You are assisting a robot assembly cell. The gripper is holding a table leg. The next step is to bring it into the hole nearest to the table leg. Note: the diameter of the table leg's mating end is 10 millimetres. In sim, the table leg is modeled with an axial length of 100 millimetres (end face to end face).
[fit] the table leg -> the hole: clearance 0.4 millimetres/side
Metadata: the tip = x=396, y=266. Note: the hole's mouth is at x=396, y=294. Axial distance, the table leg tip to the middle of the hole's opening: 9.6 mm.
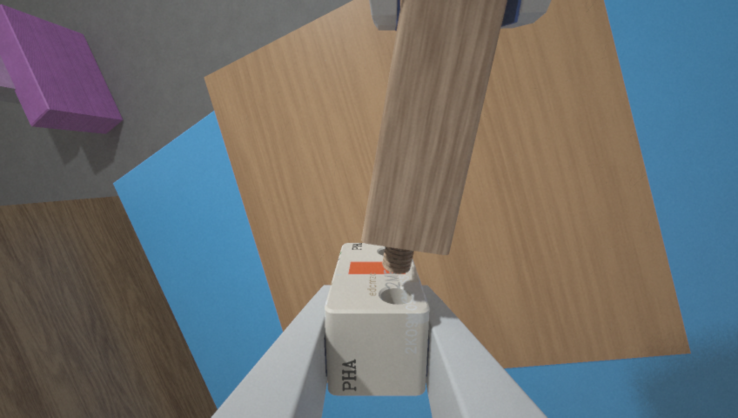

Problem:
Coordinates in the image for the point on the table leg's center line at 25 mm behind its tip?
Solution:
x=409, y=197
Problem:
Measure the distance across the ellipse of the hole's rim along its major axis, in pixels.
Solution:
31
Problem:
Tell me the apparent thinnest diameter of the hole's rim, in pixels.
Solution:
17
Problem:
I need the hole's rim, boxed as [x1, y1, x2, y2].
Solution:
[380, 286, 412, 303]
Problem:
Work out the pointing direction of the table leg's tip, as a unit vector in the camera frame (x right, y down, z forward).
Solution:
[-0.14, 0.93, 0.35]
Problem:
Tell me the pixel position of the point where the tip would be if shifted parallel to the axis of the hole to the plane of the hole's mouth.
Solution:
x=395, y=291
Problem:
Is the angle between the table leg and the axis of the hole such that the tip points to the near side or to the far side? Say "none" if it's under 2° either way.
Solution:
far side
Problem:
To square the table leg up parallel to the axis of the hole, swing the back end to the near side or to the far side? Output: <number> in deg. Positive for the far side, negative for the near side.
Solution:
7.4
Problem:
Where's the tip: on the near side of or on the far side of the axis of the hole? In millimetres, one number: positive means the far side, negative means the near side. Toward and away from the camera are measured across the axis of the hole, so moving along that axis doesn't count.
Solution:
1.6
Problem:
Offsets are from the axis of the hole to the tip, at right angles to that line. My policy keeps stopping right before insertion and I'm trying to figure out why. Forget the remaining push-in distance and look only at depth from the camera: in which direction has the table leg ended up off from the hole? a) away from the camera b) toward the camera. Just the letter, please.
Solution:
a
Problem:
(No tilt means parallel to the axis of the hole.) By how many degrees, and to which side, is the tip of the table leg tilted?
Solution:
8.6° to the left
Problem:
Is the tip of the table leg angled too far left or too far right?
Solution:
Too far left
